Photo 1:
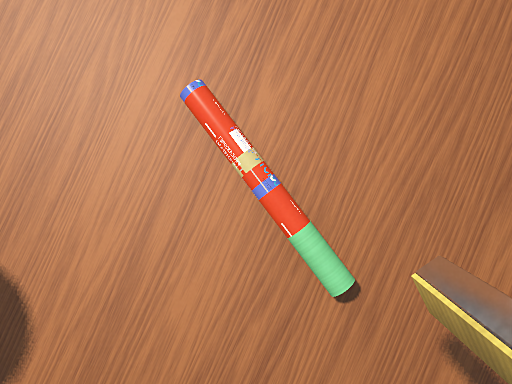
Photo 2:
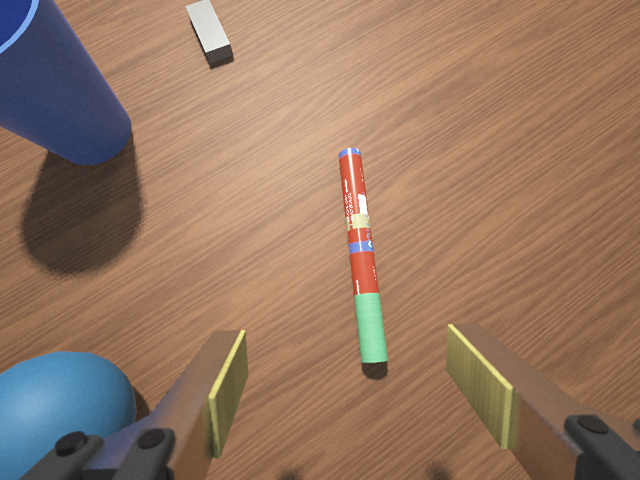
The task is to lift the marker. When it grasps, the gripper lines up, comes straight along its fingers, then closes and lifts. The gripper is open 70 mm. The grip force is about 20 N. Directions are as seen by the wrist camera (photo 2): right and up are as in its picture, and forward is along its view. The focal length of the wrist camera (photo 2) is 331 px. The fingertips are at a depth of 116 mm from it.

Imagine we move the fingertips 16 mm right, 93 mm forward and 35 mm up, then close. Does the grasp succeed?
No.
